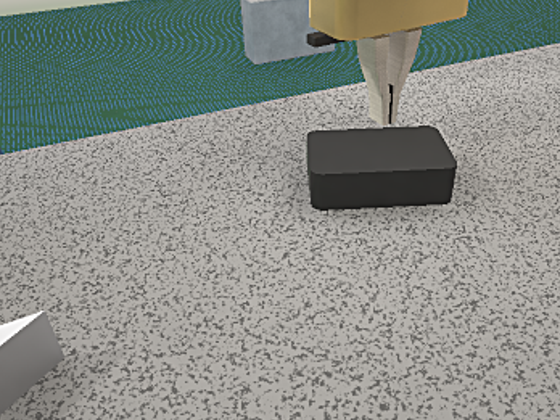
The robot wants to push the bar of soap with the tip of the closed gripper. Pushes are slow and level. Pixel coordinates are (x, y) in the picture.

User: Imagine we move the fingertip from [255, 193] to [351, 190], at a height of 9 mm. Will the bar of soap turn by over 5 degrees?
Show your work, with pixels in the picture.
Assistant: In the picture, it goes mostly right.
The center of mass is at [376, 166].
The push's line passes below the center of mass.
Pushing right, below the center of mass, turns it counterclockwise.
Answer: Yes.
